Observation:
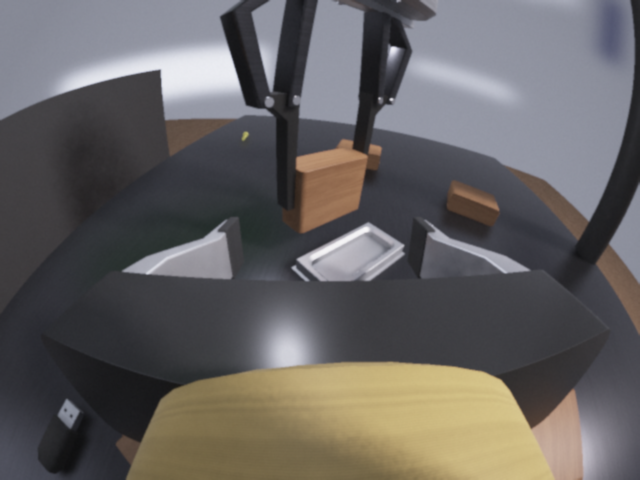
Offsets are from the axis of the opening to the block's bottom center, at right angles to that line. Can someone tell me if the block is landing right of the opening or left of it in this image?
It's landing left of it.

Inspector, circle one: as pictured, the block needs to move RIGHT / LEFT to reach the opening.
Right

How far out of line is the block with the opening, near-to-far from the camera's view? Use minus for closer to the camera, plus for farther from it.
+22 mm

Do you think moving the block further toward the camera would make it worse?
No

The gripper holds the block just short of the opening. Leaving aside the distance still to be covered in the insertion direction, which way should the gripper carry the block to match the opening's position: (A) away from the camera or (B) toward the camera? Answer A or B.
B
